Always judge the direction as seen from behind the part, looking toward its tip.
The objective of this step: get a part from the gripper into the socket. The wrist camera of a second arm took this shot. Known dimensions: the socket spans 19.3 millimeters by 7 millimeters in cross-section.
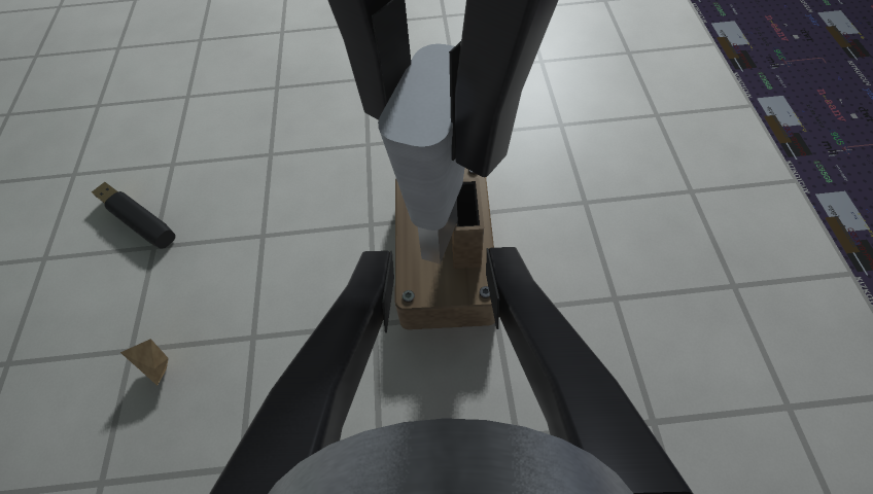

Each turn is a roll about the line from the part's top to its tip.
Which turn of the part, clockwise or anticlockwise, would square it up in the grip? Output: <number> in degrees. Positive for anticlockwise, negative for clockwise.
-18
